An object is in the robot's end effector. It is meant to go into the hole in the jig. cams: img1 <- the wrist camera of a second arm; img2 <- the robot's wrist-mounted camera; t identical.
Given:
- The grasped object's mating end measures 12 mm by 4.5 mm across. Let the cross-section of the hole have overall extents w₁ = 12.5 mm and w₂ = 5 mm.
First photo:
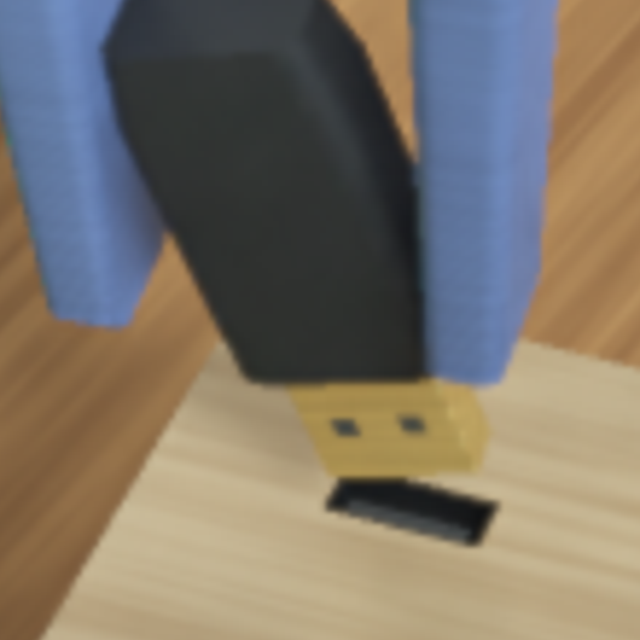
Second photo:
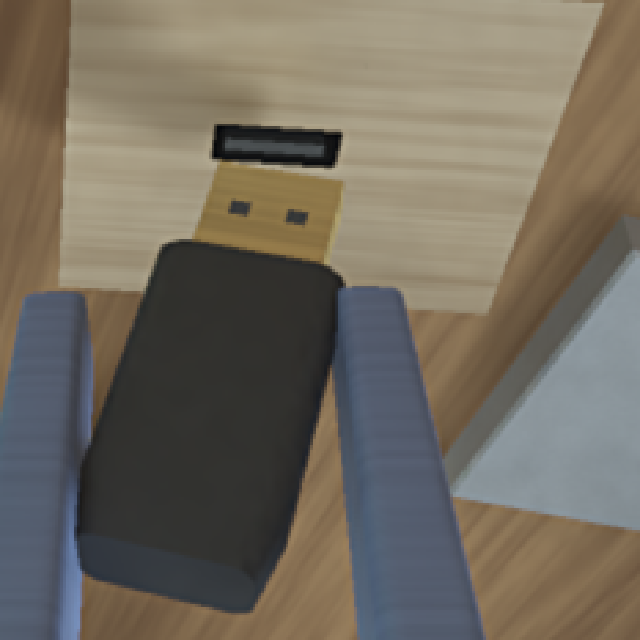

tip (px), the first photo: [411, 455]
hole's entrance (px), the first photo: [411, 506]
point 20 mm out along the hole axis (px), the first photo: [396, 314]
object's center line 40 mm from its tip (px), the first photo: [220, 43]
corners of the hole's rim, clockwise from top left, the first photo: [346, 463], [501, 502], [478, 549], [321, 509]
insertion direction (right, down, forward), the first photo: [-0.04, 0.62, 0.79]
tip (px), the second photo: [280, 185]
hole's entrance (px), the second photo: [275, 146]
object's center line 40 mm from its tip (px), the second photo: [170, 549]
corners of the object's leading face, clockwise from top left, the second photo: [218, 158], [345, 179], [342, 211], [219, 191]
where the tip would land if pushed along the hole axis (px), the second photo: [278, 146]
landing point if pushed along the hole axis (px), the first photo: [414, 506]

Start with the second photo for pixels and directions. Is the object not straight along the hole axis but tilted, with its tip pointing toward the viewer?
yes

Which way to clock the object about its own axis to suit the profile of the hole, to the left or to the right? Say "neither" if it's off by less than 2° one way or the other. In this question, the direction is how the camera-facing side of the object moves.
right

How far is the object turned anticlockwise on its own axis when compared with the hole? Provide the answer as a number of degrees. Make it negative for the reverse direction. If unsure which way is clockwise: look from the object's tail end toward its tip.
7

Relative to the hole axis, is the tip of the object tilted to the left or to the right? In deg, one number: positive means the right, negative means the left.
15

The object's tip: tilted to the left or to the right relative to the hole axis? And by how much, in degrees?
right, 15°
